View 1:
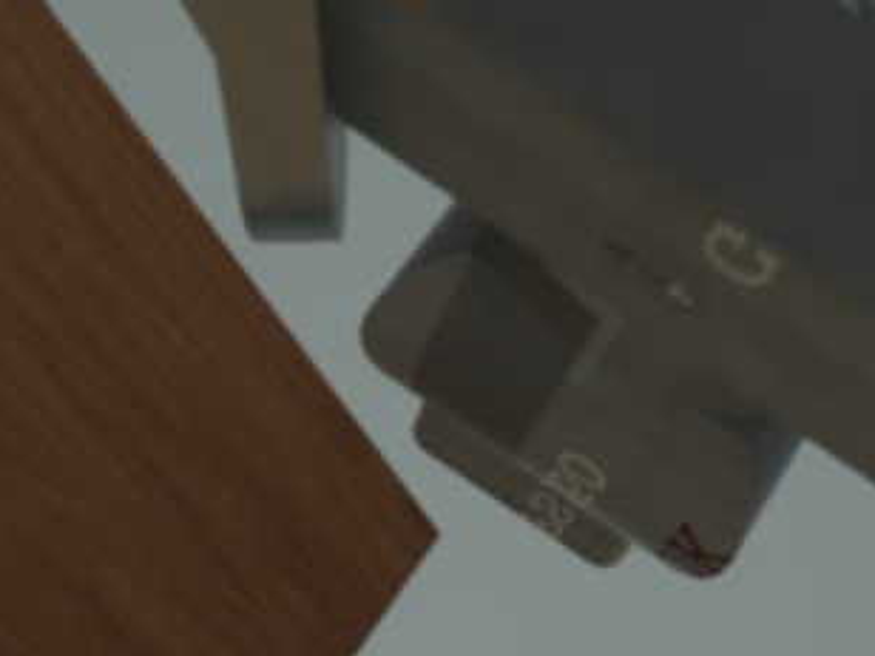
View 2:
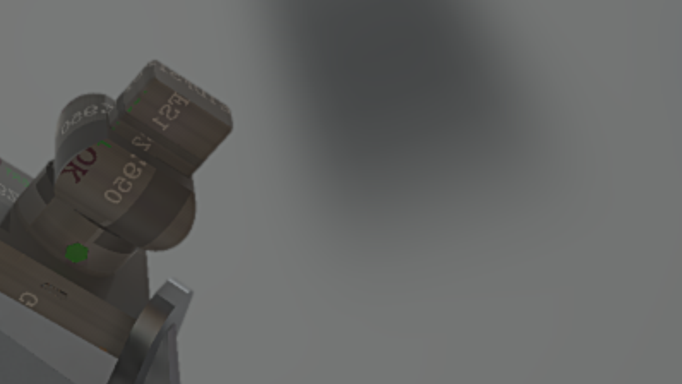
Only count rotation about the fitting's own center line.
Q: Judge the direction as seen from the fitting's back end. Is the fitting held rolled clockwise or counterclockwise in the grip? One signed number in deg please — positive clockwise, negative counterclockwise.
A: 32
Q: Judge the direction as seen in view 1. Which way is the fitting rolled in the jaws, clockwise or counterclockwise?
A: clockwise
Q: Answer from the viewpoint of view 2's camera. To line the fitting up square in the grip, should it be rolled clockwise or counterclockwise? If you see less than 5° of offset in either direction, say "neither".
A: clockwise
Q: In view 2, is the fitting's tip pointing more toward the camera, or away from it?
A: toward
